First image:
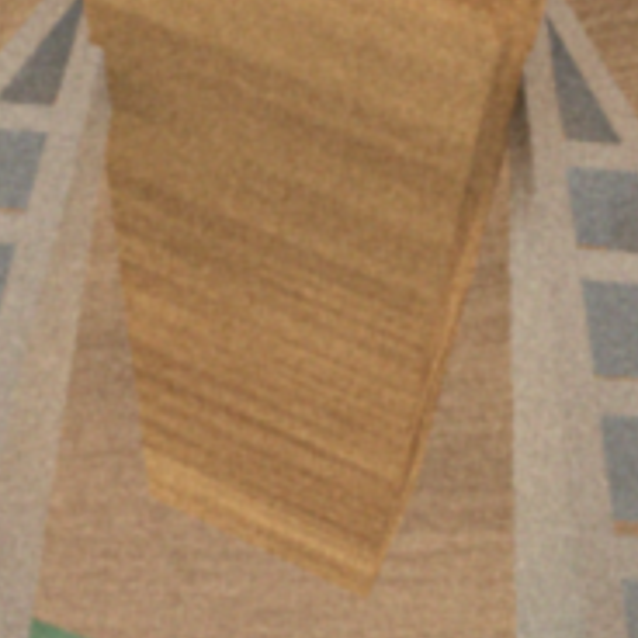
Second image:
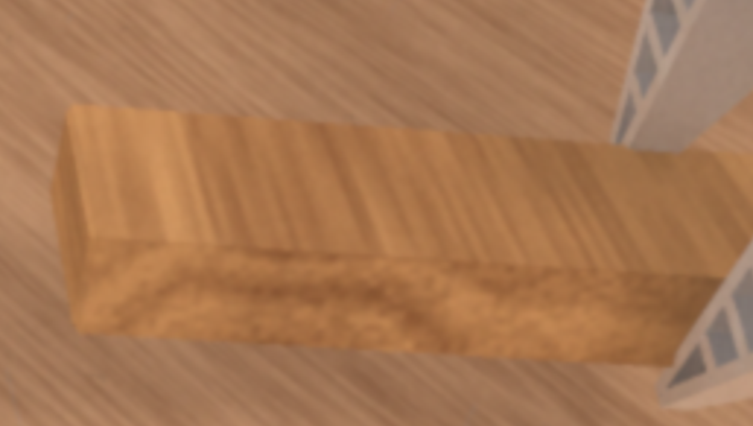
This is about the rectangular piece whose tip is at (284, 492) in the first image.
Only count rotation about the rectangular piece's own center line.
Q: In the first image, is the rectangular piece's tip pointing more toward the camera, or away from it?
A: Away
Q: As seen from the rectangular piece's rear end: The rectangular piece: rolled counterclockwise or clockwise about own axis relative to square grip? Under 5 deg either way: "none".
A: Clockwise
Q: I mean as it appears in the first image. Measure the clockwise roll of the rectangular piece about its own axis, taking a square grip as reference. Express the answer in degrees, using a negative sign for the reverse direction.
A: +22
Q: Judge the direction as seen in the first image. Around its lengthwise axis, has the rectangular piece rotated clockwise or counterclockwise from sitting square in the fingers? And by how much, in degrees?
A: Clockwise, 22 deg
